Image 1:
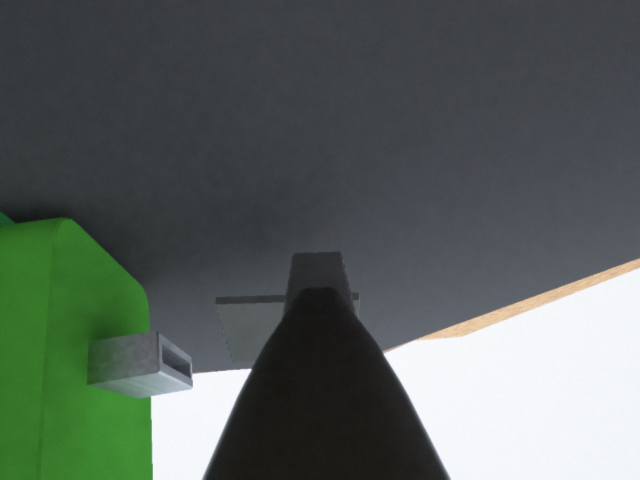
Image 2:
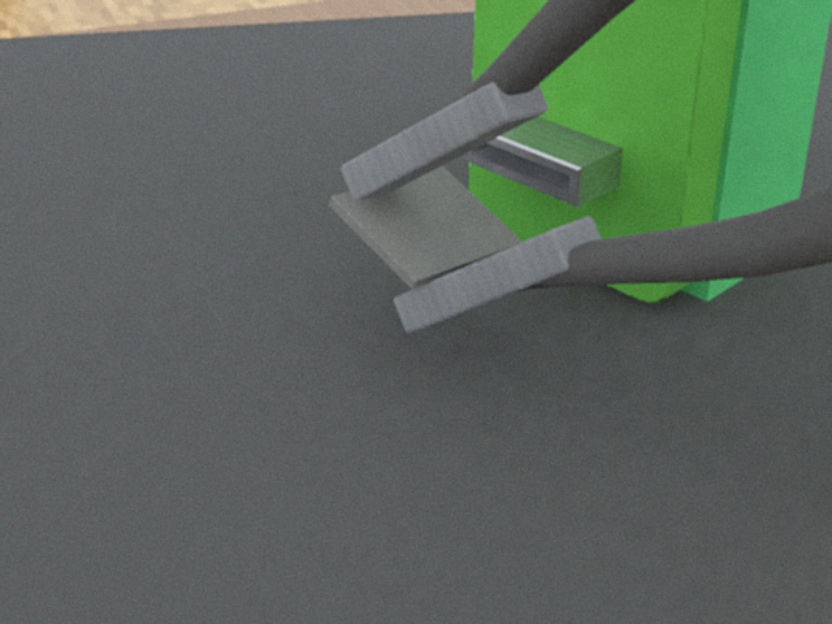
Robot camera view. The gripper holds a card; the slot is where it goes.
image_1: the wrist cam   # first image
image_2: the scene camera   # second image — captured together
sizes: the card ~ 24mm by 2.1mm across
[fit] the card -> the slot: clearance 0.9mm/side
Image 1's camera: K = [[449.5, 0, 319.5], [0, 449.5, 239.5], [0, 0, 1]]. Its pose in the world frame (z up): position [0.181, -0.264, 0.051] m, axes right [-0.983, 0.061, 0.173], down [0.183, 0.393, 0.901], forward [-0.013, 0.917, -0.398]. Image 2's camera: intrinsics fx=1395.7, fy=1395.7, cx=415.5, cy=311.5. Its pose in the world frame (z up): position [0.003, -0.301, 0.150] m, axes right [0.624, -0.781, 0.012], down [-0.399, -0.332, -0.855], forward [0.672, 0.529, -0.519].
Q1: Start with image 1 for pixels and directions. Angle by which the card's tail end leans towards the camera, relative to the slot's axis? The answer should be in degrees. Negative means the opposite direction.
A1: +4.1
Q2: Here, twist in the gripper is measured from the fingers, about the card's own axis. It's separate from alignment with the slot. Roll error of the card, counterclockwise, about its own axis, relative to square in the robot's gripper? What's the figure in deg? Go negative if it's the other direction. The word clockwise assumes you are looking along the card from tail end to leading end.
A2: +30.5
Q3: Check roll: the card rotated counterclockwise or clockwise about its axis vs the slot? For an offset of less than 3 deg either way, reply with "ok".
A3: Clockwise
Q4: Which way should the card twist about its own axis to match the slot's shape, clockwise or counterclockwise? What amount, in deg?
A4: Counterclockwise, 21.7 deg
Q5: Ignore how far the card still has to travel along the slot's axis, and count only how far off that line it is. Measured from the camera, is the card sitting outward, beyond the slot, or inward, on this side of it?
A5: Outward
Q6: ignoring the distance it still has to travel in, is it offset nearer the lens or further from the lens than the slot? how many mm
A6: further from the lens, 1 mm
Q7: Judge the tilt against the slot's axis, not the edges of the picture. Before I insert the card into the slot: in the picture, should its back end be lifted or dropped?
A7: Lifted
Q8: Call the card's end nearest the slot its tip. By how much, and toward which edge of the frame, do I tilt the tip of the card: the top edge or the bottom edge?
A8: 7.4° toward the bottom edge
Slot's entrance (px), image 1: [177, 363]
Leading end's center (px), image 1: [224, 331]
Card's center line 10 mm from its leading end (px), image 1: [266, 330]
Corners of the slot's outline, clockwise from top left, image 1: [161, 343], [190, 363], [191, 378], [162, 362]
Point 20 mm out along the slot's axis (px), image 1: [263, 348]
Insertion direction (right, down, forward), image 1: [-0.98, 0.14, -0.10]
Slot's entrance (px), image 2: [518, 164]
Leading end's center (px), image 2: [480, 206]
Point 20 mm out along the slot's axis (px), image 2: [451, 195]
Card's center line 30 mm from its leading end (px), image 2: [378, 239]
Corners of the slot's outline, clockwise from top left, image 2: [471, 136], [569, 175], [568, 193], [471, 154]
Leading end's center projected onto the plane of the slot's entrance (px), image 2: [517, 189]
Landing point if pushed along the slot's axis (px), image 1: [176, 339]
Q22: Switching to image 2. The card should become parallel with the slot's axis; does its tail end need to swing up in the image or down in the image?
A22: Down
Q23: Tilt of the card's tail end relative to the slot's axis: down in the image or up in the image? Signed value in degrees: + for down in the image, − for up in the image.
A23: -5.0
